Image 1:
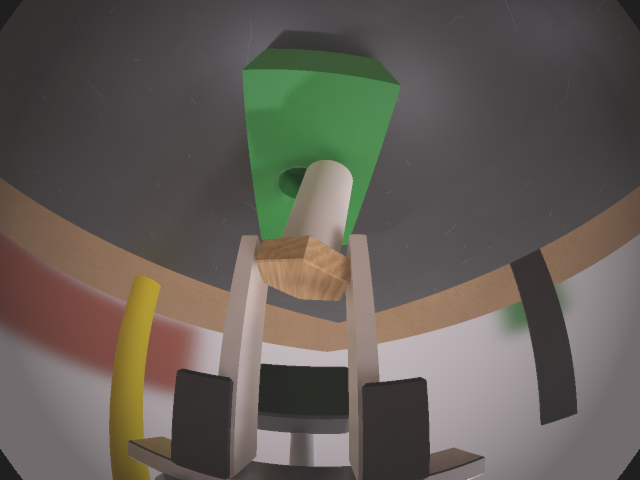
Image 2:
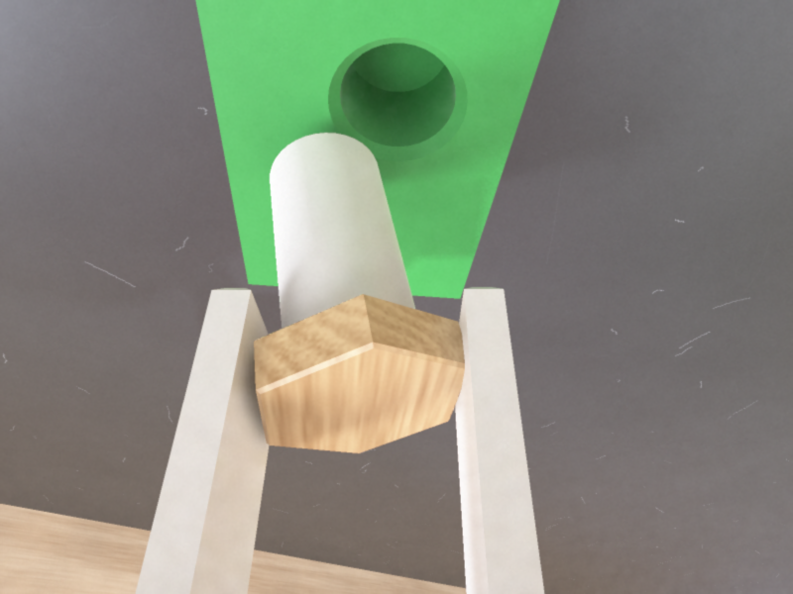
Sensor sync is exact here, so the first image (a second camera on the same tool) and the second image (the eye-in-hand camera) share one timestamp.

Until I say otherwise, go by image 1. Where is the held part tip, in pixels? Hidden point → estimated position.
(329, 176)
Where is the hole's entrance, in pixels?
(299, 187)
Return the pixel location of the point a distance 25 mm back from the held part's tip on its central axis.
(317, 220)
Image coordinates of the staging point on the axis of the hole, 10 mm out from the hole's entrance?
(298, 202)
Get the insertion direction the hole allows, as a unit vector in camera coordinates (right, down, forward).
[0.01, -0.83, 0.56]
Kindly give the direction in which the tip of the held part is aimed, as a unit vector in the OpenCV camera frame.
[0.20, -0.81, 0.54]
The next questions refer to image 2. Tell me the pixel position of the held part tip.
(324, 172)
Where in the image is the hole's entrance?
(397, 105)
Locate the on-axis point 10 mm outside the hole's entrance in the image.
(397, 140)
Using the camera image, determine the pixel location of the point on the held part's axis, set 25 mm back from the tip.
(341, 270)
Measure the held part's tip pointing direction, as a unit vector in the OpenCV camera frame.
[-0.19, -0.79, 0.59]
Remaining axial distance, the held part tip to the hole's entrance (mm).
5 mm
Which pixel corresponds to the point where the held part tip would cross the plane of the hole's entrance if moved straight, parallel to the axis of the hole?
(326, 155)
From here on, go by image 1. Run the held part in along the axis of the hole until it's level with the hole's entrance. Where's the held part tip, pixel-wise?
(329, 168)
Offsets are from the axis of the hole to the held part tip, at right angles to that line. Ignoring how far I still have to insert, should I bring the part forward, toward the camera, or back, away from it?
I should bring it back.
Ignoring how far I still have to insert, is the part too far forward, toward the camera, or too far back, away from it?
It's too far forward.
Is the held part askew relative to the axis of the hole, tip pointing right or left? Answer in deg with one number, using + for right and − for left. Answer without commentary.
11
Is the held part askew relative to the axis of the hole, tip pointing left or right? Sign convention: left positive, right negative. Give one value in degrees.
-11
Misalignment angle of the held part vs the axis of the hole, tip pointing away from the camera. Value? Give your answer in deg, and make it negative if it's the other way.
-1
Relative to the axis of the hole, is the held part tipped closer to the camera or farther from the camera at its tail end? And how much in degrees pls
1 degree farther
